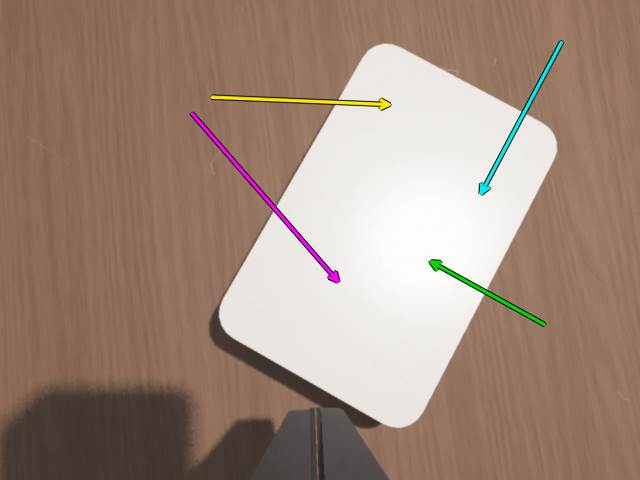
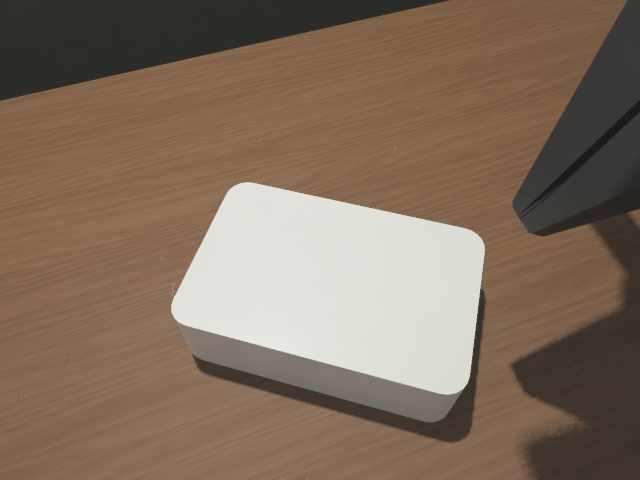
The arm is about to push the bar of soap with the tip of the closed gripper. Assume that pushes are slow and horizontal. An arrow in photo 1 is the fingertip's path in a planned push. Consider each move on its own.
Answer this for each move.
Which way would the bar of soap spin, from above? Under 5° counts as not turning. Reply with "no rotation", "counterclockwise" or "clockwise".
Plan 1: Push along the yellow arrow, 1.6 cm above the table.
clockwise
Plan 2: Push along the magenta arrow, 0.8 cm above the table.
counterclockwise
